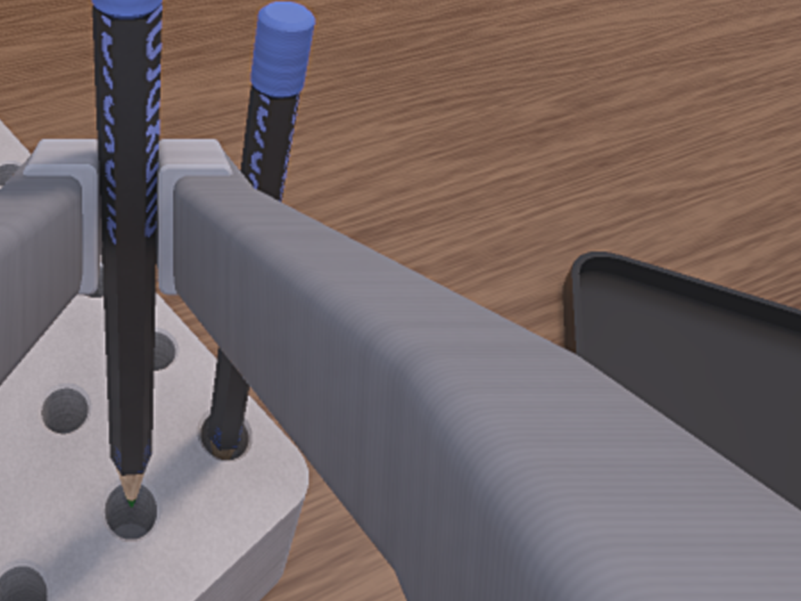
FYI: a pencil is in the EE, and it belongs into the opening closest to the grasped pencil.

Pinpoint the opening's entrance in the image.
x=131, y=508

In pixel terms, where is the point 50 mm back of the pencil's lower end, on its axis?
x=130, y=376

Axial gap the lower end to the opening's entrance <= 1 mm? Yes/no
no

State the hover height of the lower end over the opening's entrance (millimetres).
4 mm

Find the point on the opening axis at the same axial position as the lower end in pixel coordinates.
x=131, y=499

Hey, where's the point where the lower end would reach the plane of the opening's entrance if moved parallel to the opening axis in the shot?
x=131, y=514

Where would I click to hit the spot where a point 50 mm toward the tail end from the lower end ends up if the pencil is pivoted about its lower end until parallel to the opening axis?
x=134, y=376

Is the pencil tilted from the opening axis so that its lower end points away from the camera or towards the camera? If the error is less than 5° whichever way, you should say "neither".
neither

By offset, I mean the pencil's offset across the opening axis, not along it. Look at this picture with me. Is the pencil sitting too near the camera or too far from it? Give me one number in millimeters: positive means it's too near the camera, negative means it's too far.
+1 mm

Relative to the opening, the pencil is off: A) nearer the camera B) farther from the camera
A

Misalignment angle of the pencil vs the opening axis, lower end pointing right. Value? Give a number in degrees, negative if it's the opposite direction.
1
